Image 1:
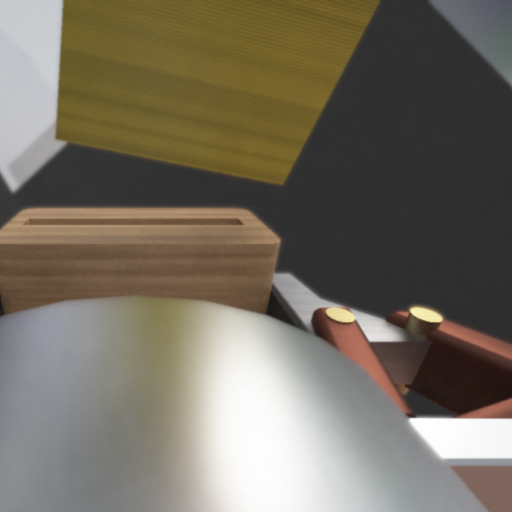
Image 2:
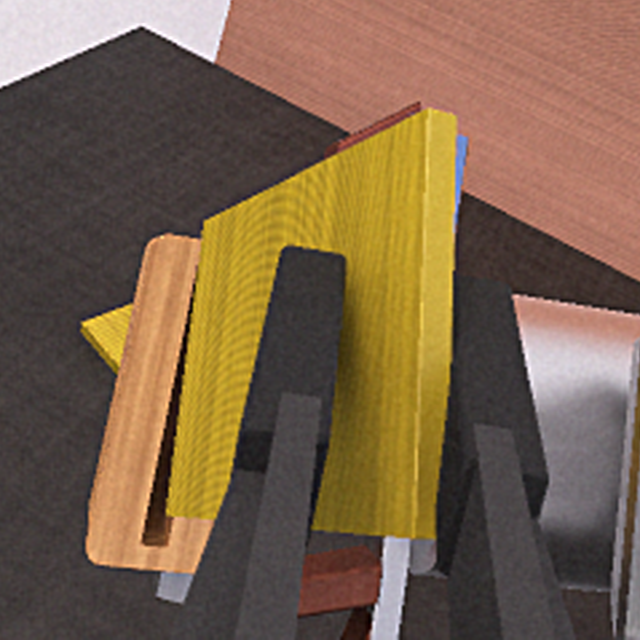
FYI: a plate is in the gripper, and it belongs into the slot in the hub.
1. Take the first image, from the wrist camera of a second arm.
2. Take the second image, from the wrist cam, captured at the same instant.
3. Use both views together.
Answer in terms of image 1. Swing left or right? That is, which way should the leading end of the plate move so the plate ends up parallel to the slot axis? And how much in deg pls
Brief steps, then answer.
Leading end at (173, 159)
20 mm back along its center line: (203, 53)
If it were straight, that would be at (178, 50)
The difference has a component of 23.5 px right
At about 5.45 px/mm, that's 23.5 / 5.45 = 4.3 mm
Its tail end leans asin(4.3 / 20) = 12° that way, so its leading end points left
Final answer: 12 degrees right
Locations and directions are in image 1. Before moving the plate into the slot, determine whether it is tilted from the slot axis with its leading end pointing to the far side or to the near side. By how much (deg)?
14 degrees to the far side
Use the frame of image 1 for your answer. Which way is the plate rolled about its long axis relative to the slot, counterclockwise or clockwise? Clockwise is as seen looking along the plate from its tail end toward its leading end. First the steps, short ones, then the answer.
Across its leading end, its midline runs from (56, 136) to (279, 180)
Matched to the slot, that would run from (57, 134) to (280, 182)
So it's rolled about 2° counterclockwise
Final answer: counterclockwise
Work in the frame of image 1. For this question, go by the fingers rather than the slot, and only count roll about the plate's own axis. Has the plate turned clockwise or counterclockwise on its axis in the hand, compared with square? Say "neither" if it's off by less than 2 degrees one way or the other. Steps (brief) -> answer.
Across its leading end, its midline runs from (56, 136) to (279, 180)
Square in the fingers, that would run from (59, 131) to (282, 186)
So it's rolled about 6° counterclockwise
Final answer: counterclockwise
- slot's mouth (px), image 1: (133, 221)
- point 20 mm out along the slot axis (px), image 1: (133, 128)
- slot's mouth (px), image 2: (183, 401)
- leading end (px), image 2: (197, 361)
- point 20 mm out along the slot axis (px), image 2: (190, 417)
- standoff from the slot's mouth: 13.8 mm
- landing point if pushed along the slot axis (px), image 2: (192, 354)
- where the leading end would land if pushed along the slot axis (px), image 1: (170, 221)
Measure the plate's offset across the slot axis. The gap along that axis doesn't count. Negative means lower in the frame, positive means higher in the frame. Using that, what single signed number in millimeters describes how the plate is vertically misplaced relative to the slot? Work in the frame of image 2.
+8.5 mm
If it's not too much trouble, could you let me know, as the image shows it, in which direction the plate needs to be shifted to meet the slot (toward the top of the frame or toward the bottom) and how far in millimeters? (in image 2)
Toward the bottom of the frame, 8.5 mm
